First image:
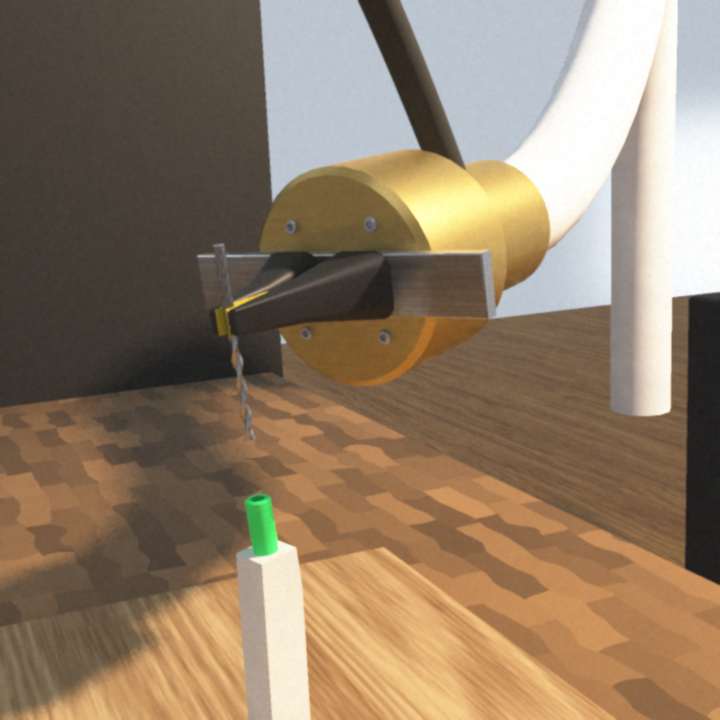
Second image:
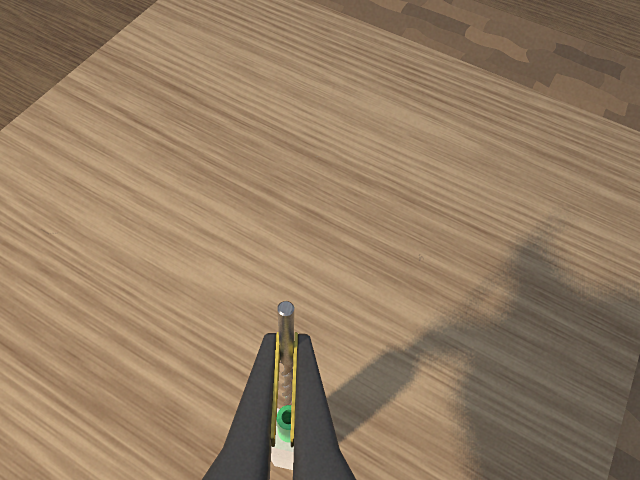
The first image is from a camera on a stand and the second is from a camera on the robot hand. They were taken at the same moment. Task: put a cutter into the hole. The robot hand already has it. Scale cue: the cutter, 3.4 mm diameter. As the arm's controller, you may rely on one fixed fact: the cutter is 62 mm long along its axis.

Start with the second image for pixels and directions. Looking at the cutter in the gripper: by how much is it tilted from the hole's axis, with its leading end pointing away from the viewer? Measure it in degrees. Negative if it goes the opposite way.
0
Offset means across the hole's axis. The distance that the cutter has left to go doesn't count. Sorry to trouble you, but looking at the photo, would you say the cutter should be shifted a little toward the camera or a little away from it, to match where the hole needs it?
away
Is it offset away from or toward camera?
Toward
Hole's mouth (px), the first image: (257, 498)
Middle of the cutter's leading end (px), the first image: (249, 439)
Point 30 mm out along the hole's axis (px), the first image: (243, 408)
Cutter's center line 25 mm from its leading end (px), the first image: (237, 362)
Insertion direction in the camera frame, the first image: [0.12, 0.96, 0.25]
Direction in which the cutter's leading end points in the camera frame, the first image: [0.12, 0.96, 0.26]
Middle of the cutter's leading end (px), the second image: (287, 401)
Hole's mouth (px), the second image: (288, 416)
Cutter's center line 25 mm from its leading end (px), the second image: (287, 372)
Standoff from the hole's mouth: 0.020 m
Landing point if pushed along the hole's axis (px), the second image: (288, 419)
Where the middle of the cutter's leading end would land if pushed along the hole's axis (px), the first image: (259, 498)
